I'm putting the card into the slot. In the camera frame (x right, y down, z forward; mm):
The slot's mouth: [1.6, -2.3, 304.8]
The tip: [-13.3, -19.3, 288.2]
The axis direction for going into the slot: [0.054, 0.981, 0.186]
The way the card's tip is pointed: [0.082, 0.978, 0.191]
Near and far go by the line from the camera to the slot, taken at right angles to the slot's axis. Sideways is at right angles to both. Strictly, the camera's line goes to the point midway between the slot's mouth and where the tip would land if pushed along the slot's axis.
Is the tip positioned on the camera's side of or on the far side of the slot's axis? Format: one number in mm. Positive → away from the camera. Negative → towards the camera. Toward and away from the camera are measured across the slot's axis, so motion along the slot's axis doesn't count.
-12.7
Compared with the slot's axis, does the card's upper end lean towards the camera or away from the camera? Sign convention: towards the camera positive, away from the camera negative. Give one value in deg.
0
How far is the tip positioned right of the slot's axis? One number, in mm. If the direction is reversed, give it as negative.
-14.2
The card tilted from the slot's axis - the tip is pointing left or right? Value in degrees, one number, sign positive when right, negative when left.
+2
